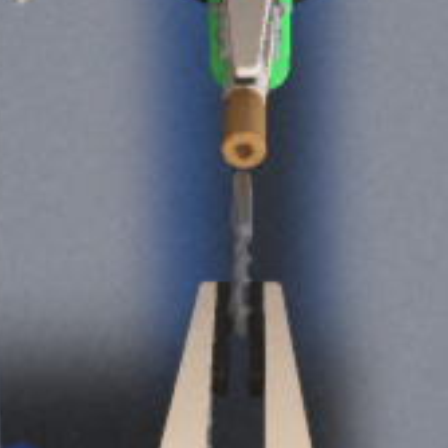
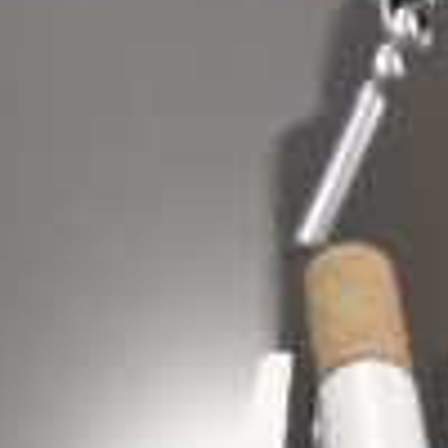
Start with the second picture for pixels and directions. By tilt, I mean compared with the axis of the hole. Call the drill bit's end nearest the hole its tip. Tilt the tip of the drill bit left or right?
Right

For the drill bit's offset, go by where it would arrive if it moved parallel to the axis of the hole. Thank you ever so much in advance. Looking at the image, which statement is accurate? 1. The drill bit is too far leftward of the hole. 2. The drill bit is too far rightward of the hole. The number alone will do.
1
